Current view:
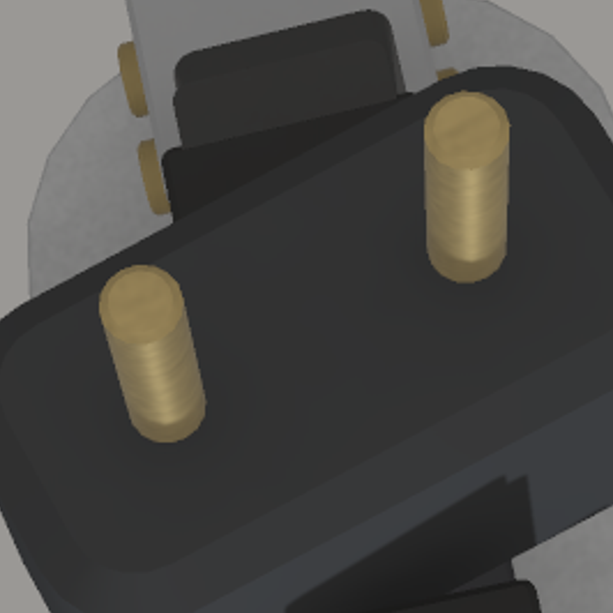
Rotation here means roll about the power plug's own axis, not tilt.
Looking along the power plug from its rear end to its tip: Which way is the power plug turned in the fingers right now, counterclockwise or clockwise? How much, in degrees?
Clockwise, 17 degrees
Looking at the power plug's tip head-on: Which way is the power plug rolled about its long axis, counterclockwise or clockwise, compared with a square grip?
Counterclockwise
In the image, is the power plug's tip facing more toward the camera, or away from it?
Toward
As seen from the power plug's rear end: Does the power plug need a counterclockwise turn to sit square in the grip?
Yes
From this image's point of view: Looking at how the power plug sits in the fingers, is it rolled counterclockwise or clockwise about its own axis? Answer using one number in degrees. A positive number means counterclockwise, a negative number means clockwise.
17
